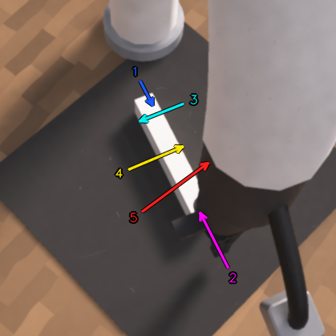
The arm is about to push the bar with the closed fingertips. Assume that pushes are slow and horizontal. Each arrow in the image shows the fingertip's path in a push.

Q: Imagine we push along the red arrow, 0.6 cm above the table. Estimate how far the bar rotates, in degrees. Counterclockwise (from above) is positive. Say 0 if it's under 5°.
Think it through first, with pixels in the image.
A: The push goes from (142, 211) to (208, 163).
In the image, it goes mostly right.
The center of mass is at (172, 160).
The push's line passes below the center of mass.
Pushing right, below the center of mass, turns it counterclockwise.
Answer: 39
